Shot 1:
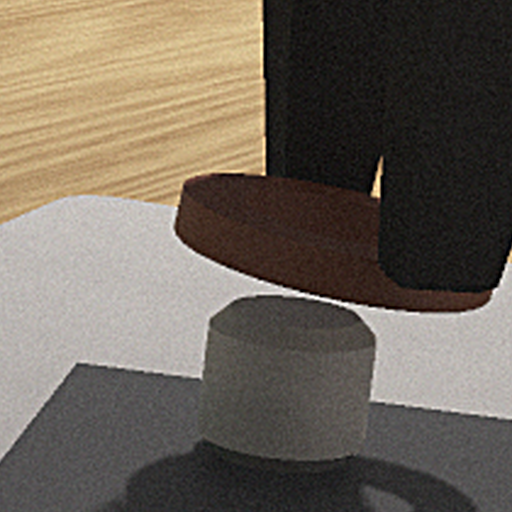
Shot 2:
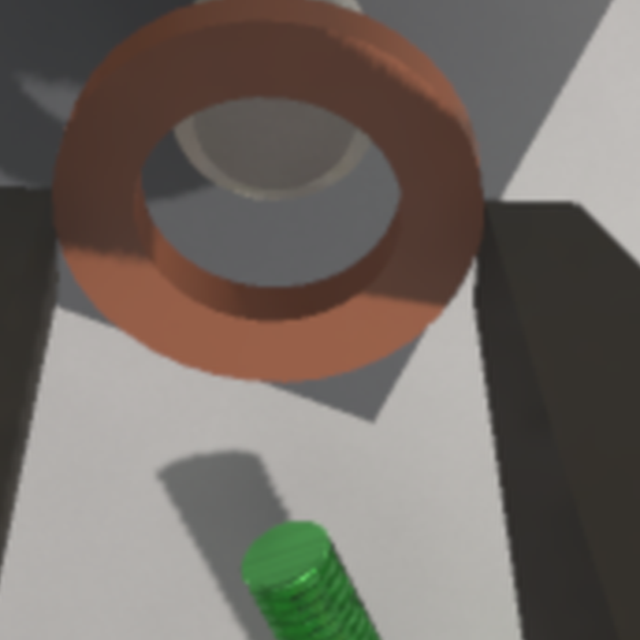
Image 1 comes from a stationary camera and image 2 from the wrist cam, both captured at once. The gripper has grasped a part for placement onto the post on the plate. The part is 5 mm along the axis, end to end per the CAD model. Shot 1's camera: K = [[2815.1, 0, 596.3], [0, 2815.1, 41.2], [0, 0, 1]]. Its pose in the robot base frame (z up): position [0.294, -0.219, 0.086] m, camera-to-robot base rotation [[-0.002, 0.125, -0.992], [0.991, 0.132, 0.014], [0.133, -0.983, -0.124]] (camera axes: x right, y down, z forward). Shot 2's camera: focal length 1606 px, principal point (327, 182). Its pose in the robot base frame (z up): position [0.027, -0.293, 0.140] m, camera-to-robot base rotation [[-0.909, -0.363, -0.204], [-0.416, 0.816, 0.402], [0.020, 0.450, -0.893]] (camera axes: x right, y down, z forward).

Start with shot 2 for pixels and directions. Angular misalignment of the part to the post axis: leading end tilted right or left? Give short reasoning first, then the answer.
Leading end at (270, 181)
10 mm back along its center line: (264, 252)
If it were straight, that would be at (269, 241)
The difference has a component of 4.3 px left
At about 13.26 px/mm, that's 4.3 / 13.26 = 0.3 mm
Its back end leans asin(0.3 / 10) = 2° that way, so its leading end points right
So: Right

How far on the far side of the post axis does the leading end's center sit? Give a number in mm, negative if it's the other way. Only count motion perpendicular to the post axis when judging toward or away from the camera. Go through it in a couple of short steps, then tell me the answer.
Shot 2: leading end at (270, 181), post at (274, 116)
Shot 1: leading end at (332, 263), post at (295, 311)
Let g be the gap along the axis, d the offset away from shot 2's camera, and s the offset to the right in shot 2
s ≈ -0.2 mm
In shot 2 it looks 5.2 mm out along the axis: 0.41 g + 0.91 d = 5.2
In shot 1 it looks 5.4 mm out along the axis: 0.97 g + 0.07 d + 0.22 s = 5.4
Solving: g = 5.4 mm, d = 3.3 mm
So: 3.3

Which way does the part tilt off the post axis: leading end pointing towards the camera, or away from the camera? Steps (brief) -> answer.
If it were straight, the part would be seen about 27° from end-on
It's seen about 33° from end-on
Its back end leans 33 - 27 = 6° away from the camera, so its leading end points towards the camera
So: Towards

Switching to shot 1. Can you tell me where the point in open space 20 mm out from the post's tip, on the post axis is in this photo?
(318, 123)

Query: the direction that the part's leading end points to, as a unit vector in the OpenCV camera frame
[-0.24, 0.96, 0.11]

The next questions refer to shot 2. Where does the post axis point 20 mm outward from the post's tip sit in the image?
(272, 232)

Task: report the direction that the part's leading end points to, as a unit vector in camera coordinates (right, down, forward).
[0.02, -0.54, 0.84]

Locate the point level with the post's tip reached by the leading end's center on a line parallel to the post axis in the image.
(271, 152)

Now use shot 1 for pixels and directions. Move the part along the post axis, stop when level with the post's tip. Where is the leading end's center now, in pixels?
(326, 313)

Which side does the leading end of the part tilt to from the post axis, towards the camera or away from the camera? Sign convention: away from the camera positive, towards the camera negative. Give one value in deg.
0

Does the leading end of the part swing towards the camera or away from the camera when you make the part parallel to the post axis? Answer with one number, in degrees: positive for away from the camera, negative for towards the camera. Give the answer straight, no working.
0

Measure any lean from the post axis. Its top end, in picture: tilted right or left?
right
